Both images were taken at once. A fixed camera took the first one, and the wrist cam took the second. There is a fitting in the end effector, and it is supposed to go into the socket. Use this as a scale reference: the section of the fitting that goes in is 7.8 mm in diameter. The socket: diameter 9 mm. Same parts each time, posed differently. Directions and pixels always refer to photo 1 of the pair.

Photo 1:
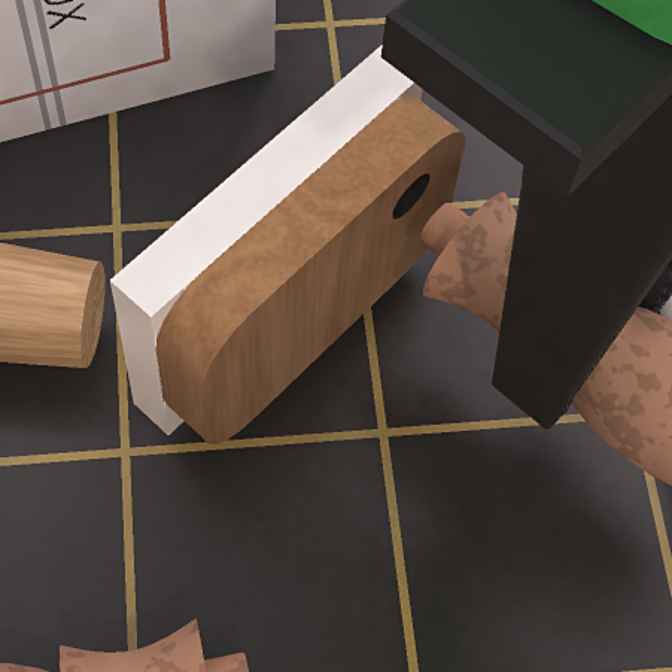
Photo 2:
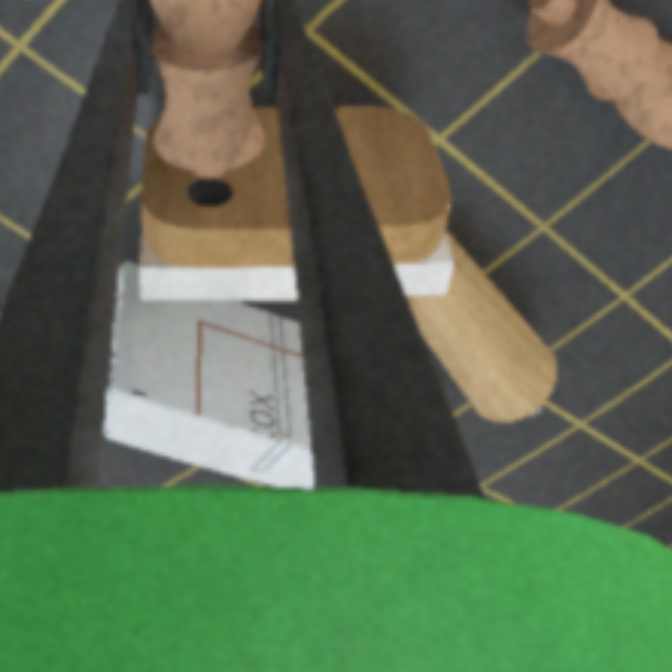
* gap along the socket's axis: 5.2 mm

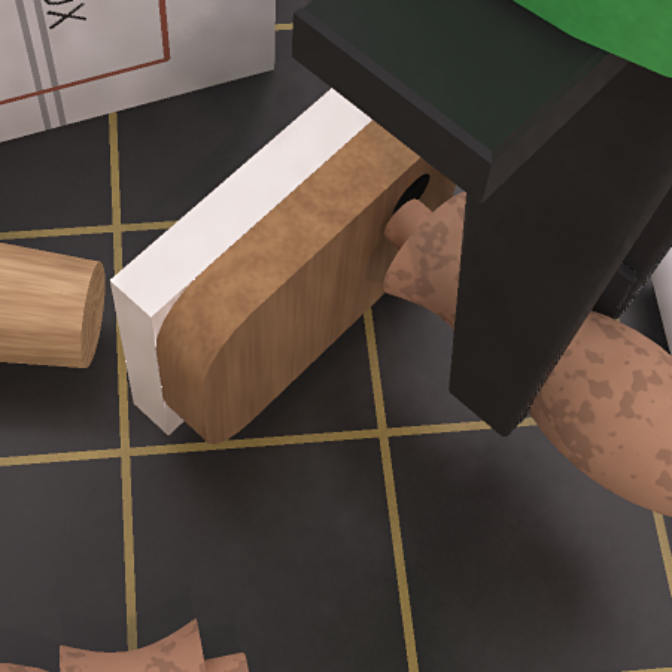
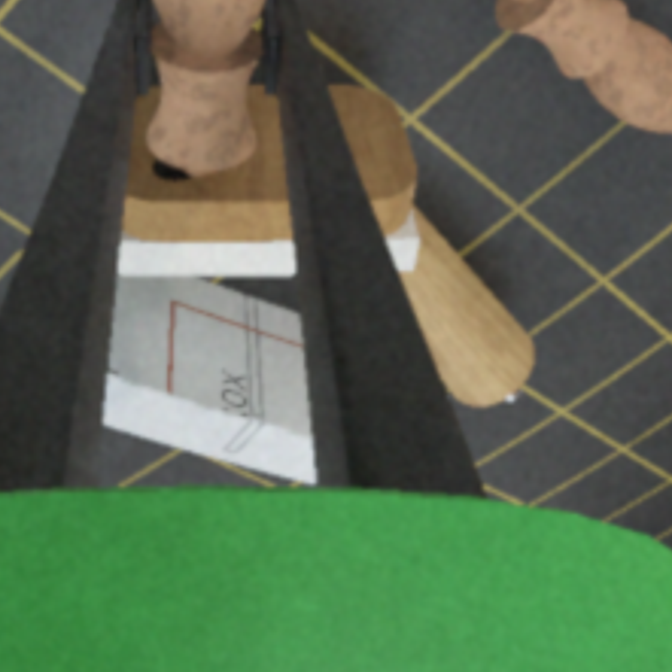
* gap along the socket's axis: 1.8 mm

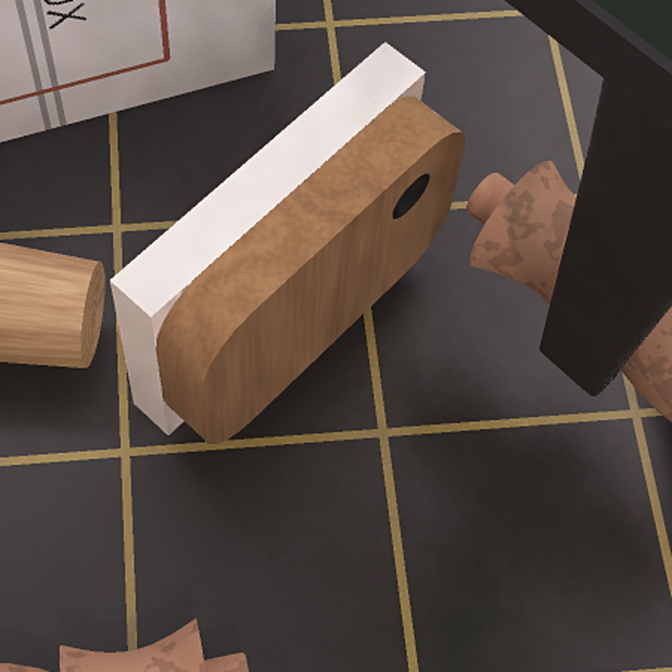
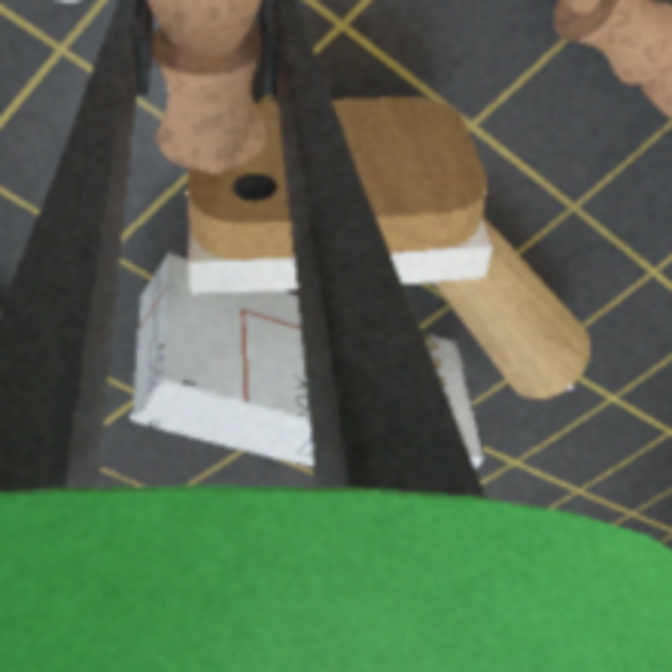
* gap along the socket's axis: 7.8 mm

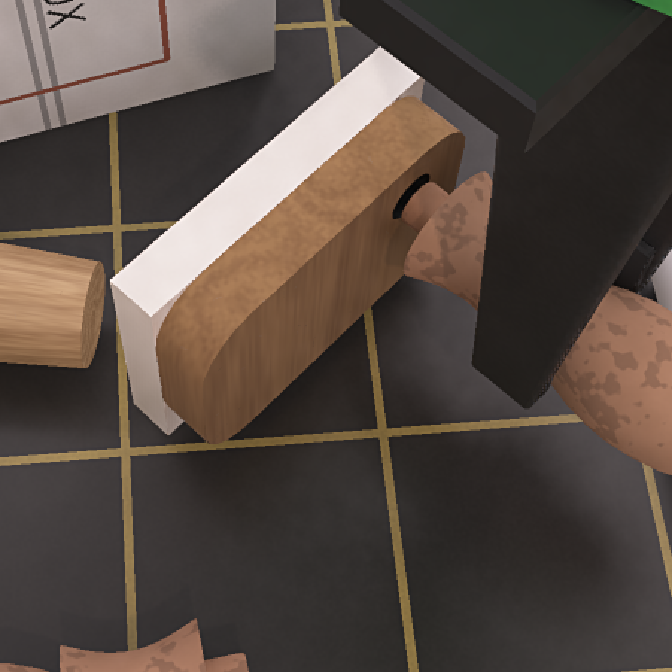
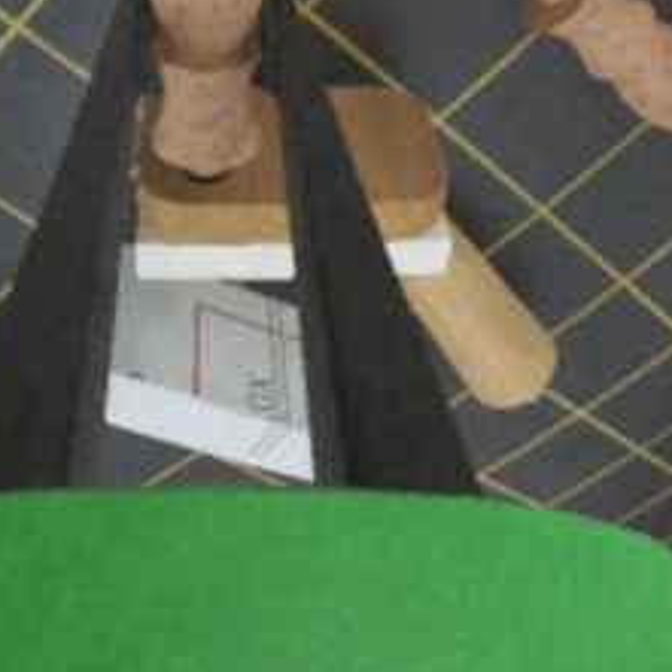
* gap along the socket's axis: 1.2 mm

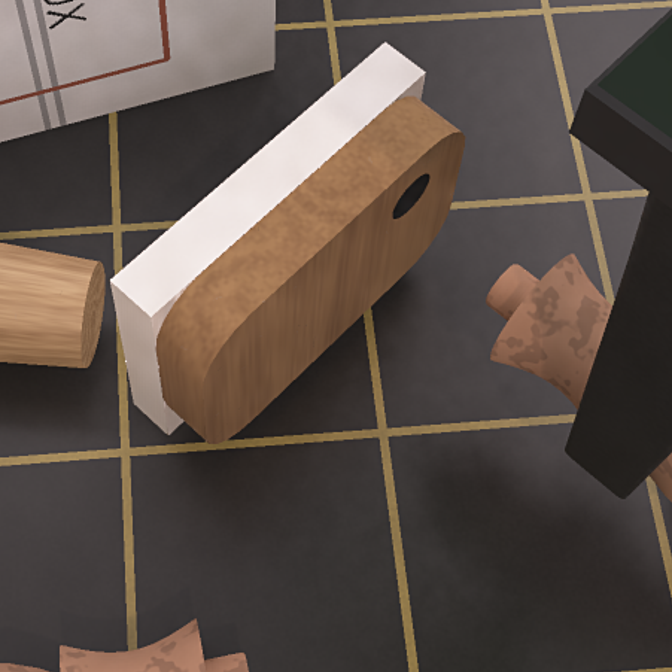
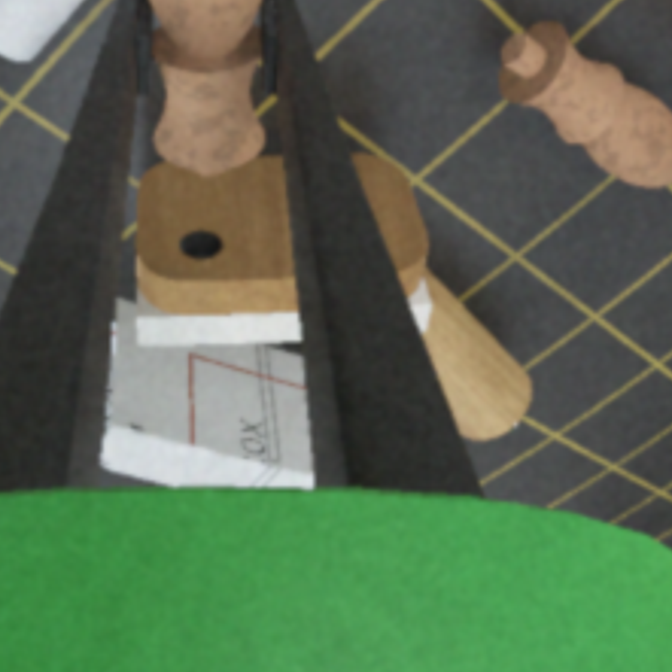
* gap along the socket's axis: 20.0 mm
